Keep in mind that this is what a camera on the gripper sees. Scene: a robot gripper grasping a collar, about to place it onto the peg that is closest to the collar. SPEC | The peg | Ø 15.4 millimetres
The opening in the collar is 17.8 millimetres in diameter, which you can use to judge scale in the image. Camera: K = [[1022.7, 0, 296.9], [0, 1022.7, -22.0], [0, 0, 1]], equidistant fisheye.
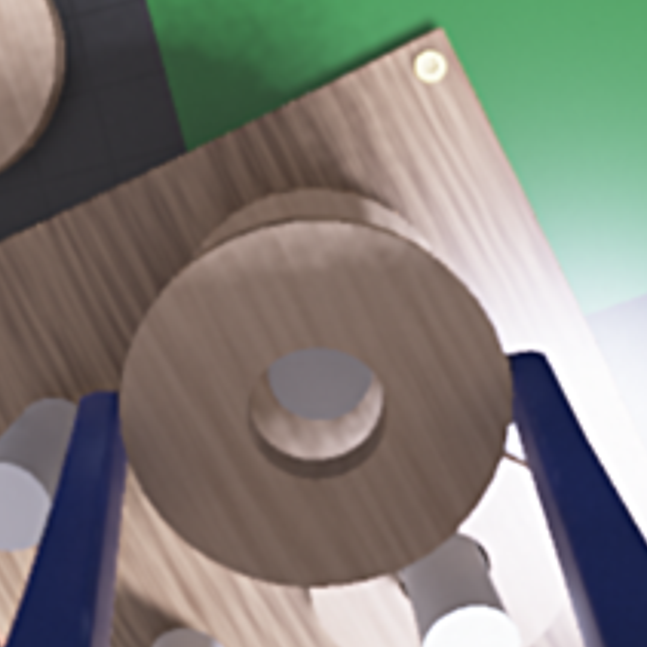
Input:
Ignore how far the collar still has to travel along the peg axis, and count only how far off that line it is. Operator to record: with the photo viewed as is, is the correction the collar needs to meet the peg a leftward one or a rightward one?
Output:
Rightward
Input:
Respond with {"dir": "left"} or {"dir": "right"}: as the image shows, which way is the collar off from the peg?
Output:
{"dir": "left"}
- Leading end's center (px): [315, 397]
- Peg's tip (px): [320, 371]
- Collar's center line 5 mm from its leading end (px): [316, 407]
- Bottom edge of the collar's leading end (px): [315, 563]
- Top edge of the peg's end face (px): [320, 321]
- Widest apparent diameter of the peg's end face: 105 px
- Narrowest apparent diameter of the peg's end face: 98 px
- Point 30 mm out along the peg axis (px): [328, 432]
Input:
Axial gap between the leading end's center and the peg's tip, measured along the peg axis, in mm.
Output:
Hard to tell from nearly end-on: roughly 0 to 16 mm. A side view would settle it.
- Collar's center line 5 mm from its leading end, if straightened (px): [316, 407]
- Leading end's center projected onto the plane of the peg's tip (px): [313, 373]
